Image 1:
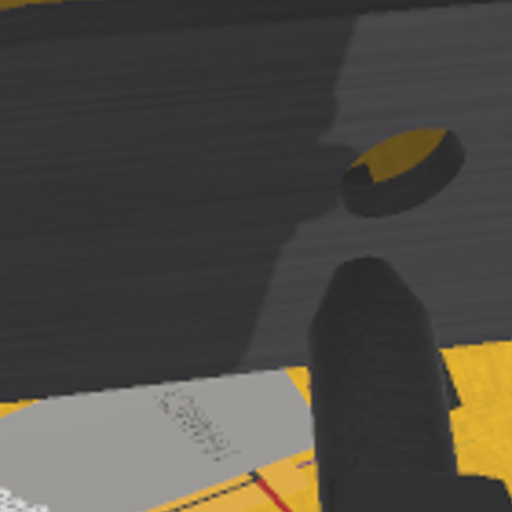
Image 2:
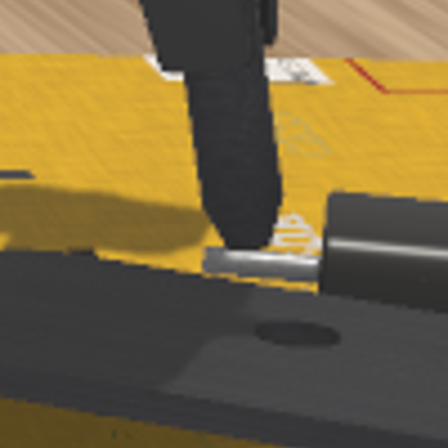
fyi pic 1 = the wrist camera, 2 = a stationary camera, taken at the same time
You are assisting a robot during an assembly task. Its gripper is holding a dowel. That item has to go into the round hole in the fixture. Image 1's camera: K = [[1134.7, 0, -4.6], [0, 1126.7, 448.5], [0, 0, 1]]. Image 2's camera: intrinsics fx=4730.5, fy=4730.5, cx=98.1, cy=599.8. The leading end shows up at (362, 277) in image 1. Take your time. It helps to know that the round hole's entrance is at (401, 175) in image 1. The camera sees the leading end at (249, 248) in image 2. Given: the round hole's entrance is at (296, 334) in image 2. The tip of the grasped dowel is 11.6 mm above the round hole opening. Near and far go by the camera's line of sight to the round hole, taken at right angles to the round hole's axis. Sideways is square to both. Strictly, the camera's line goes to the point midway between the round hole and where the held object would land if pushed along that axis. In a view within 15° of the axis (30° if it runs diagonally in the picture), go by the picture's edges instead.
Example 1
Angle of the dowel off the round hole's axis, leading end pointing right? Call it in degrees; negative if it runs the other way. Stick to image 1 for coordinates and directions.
11
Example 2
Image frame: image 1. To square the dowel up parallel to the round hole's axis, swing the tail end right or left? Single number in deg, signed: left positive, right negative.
-11
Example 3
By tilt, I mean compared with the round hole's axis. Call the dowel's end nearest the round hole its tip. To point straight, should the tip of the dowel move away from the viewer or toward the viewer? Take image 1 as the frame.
toward
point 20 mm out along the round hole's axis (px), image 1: (473, 332)
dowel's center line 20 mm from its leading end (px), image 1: (383, 452)
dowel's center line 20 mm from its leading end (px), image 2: (230, 109)
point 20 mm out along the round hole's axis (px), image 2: (310, 198)
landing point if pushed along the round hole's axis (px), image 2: (242, 326)
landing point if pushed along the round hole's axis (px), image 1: (326, 188)
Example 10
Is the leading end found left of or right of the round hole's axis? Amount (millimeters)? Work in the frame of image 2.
left, 7.8 mm
